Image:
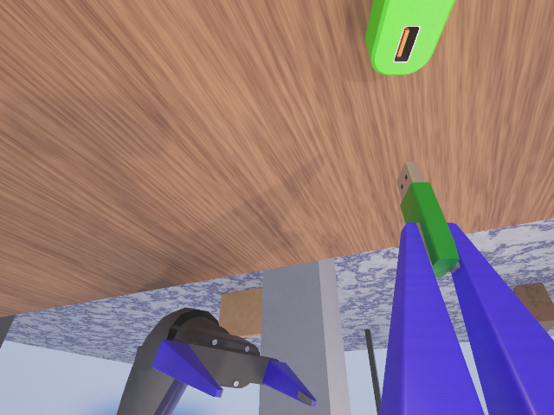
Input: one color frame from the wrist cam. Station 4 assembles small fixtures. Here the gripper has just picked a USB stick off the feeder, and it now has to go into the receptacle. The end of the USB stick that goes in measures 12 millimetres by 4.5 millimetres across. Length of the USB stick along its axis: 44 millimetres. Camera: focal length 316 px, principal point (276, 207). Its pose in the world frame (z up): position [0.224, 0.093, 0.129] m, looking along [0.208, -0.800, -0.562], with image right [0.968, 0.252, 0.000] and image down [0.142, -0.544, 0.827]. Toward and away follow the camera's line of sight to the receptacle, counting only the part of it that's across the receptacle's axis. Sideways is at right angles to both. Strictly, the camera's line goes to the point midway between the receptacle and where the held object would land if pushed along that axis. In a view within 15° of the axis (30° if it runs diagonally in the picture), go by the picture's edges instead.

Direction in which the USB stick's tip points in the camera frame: [-0.01, -0.79, 0.61]
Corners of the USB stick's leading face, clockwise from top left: (405, 161), (416, 161), (406, 181), (396, 181)
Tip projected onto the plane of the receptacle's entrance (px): (391, 124)
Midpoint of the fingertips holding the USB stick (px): (427, 225)
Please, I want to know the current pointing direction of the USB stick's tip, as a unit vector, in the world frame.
[0.00, -0.06, -1.00]
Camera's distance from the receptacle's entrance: 13.7 cm
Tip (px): (405, 171)
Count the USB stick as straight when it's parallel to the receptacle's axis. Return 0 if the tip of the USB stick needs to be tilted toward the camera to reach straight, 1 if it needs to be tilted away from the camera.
0
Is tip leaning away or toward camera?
away
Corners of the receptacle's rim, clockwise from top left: (404, 26), (419, 26), (407, 61), (393, 61)
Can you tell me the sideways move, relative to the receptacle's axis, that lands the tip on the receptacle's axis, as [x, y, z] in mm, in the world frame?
[-15.0, 34.3, 0.0]
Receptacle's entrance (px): (406, 44)
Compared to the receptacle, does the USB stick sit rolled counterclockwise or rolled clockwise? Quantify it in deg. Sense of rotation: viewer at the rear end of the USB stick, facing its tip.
0 deg
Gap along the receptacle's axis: 28.6 mm
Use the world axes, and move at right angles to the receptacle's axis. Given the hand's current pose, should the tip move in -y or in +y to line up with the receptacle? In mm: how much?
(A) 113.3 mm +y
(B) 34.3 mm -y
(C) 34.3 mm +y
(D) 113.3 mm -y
C
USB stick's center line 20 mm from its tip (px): (420, 210)
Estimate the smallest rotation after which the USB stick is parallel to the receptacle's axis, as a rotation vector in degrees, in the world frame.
[4, 0, 0]
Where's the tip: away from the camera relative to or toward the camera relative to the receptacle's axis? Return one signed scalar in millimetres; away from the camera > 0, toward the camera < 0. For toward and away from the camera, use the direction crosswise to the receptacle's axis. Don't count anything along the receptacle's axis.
34.5
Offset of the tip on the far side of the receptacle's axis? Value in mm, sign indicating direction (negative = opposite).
34.5
